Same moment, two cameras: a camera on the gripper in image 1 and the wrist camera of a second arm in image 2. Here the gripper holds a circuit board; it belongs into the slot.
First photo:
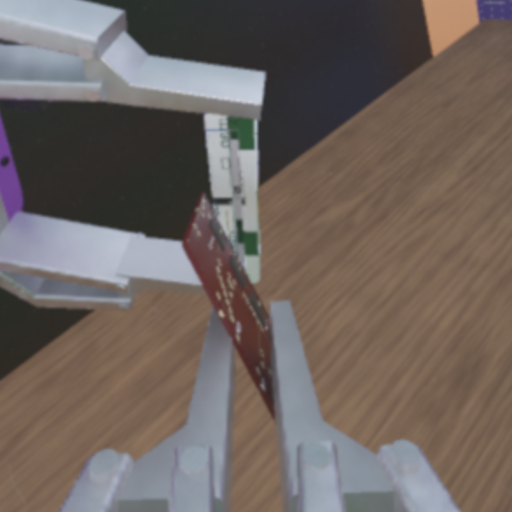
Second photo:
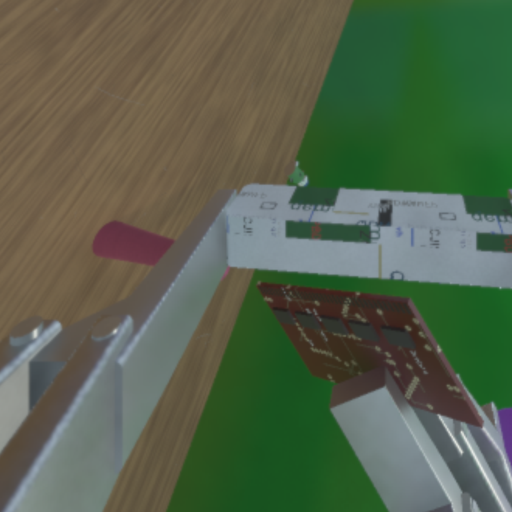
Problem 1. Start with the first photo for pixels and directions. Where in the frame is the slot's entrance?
(237, 212)
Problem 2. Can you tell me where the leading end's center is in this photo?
(250, 285)
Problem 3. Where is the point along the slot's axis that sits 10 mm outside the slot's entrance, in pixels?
(236, 233)
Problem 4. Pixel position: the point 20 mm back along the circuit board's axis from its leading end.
(251, 318)
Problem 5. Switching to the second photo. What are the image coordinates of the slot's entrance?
(368, 253)
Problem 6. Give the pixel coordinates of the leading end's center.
(320, 290)
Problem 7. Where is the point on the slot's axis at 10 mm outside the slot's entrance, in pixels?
(369, 283)
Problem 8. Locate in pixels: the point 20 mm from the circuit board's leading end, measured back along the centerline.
(349, 338)
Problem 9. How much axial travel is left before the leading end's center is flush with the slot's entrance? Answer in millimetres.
18.5 mm
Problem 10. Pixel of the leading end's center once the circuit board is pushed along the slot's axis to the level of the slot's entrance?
(319, 237)
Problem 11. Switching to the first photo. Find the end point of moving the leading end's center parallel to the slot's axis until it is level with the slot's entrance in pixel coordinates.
(252, 242)
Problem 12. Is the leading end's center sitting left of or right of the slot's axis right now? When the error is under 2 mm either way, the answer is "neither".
Right
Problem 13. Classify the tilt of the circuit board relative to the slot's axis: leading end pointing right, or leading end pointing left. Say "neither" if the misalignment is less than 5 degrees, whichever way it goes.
neither
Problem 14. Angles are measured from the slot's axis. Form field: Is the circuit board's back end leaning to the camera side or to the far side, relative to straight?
The back end leans 29° to the camera side.
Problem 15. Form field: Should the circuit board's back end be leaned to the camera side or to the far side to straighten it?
The back end should be leaned 29° to the far side.
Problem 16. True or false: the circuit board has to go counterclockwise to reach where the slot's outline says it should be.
False.
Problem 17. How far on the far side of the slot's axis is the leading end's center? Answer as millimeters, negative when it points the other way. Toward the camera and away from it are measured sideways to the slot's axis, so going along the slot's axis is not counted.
16.8
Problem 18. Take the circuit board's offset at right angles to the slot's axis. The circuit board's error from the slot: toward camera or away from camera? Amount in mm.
Away from camera, 16.8 mm.
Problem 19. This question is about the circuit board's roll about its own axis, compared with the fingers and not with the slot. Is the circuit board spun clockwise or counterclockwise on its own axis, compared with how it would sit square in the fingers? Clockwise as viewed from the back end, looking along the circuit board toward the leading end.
Counterclockwise
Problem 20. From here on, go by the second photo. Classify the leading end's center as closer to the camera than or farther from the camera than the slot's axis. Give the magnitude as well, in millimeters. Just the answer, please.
8.2 mm farther
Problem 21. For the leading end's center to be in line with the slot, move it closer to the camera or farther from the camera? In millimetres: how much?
8.2 mm closer
